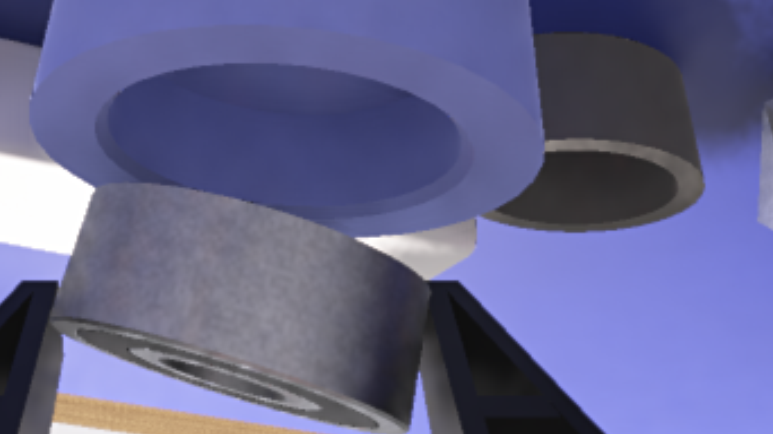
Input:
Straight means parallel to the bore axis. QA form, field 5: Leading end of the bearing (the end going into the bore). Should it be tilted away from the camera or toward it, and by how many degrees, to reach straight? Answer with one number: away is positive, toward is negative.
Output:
6°
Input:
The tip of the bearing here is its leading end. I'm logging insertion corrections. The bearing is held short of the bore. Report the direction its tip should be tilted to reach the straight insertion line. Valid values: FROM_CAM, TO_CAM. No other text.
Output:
FROM_CAM
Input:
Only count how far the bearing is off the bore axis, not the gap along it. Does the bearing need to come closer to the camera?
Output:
Yes.
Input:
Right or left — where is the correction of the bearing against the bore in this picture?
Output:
Right
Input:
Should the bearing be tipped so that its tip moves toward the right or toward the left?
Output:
Its tip should move toward the left.
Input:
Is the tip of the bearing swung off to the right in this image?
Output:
Yes.
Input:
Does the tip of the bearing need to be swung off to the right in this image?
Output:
No.
